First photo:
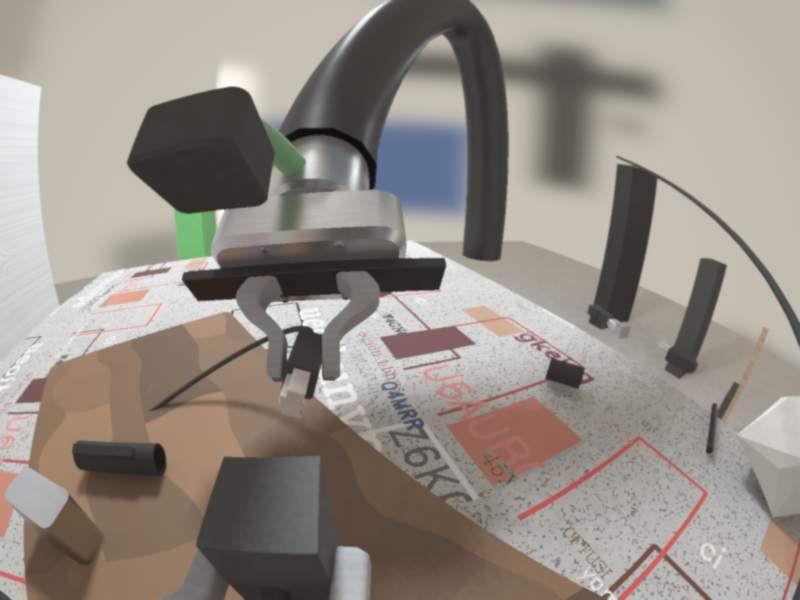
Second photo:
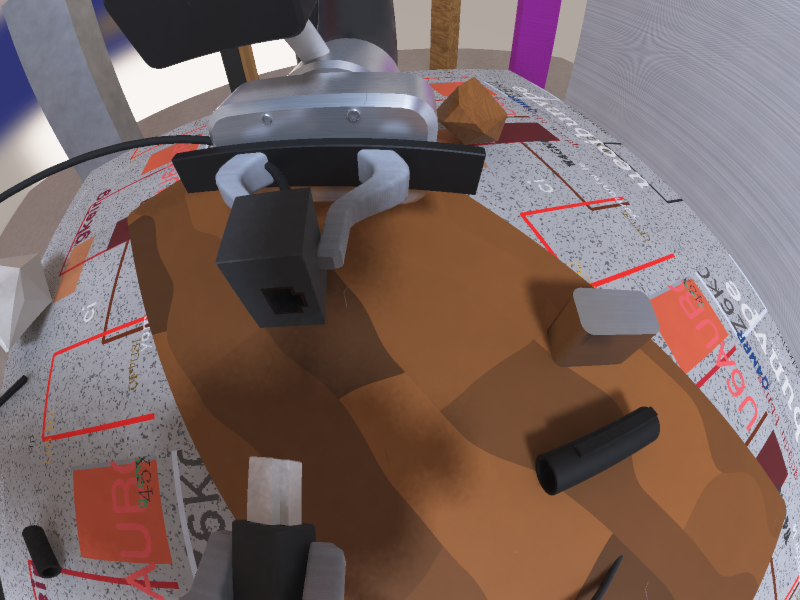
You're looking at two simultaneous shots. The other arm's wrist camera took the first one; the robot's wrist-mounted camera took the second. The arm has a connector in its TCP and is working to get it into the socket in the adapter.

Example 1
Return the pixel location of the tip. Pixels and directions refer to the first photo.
(293, 404)
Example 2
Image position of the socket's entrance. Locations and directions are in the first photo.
(283, 507)
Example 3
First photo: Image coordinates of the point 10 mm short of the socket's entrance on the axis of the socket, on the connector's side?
(286, 480)
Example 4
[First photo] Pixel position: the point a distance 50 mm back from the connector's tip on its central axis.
(310, 341)
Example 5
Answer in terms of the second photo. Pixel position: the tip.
(276, 460)
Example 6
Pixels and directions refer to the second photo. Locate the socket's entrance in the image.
(282, 301)
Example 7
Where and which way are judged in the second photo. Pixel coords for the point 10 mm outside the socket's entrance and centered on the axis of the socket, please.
(280, 332)
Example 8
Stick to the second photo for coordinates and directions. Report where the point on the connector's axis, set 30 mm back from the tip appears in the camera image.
(275, 583)
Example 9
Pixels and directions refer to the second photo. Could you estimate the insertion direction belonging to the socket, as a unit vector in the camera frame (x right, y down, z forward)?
[-0.08, -0.87, 0.49]
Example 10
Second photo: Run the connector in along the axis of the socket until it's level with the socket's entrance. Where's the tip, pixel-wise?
(284, 296)
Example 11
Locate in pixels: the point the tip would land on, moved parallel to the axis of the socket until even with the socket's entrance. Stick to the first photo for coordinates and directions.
(277, 502)
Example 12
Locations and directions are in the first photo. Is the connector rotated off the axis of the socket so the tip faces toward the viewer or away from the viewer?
away
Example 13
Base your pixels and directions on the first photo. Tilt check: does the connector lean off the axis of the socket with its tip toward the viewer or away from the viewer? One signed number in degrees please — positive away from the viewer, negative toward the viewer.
2
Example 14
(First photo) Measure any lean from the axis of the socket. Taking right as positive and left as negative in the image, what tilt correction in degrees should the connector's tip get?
2°
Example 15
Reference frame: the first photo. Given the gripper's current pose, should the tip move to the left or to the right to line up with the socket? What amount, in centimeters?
right, 0.2 cm
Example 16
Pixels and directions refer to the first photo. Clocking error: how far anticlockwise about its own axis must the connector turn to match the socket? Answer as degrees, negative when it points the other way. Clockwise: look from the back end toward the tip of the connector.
-19
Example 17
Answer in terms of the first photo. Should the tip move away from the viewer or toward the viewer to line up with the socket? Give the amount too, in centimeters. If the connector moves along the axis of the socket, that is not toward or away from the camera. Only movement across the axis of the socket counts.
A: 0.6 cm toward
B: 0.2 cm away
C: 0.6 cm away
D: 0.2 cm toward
B
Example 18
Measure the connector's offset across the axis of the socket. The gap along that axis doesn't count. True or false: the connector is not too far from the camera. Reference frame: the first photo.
True
